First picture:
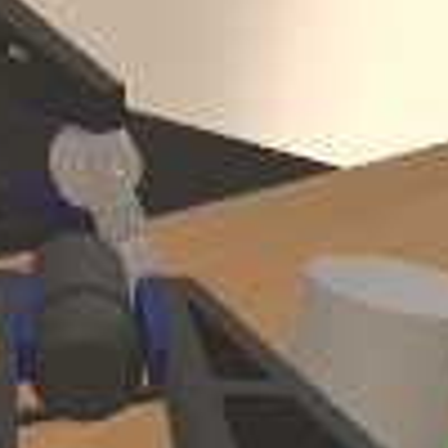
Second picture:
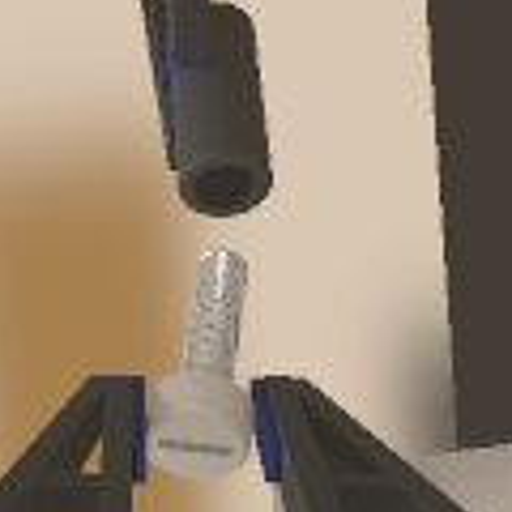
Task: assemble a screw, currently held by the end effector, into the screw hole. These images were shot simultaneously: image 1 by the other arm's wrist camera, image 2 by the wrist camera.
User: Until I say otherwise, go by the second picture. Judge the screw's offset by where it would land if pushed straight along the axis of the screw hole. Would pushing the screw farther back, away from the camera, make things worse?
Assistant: Yes
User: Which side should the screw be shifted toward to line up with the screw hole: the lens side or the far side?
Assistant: the lens side
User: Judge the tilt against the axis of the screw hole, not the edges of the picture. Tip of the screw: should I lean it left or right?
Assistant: Left.
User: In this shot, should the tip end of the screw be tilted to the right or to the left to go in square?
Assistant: It should be tilted to the left.
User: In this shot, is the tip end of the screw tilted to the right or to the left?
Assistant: It's tilted to the right.
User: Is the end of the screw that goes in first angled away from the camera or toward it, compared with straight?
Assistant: away
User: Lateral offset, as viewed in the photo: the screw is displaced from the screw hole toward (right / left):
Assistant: Left
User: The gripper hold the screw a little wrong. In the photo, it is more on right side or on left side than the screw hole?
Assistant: Left side
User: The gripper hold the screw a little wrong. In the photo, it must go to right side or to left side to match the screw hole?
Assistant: Right side
